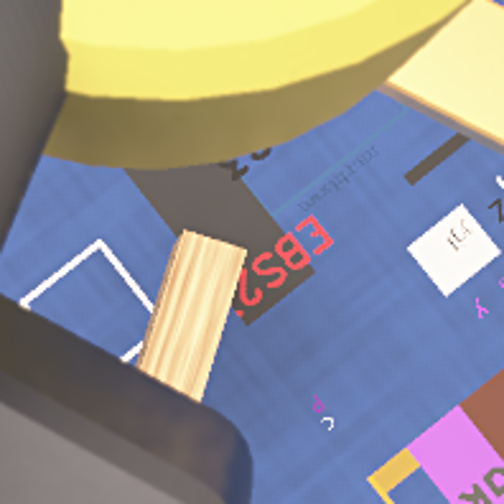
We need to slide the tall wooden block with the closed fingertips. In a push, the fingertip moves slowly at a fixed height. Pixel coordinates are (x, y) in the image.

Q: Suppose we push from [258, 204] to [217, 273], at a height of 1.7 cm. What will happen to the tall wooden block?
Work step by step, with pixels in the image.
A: In the image, it goes mostly down.
The center of mass is at [178, 340].
The push's line passes through the center of mass.
Pushing down, through the center of mass, slides it with almost no turn.
Answer: It slides along with almost no turn.
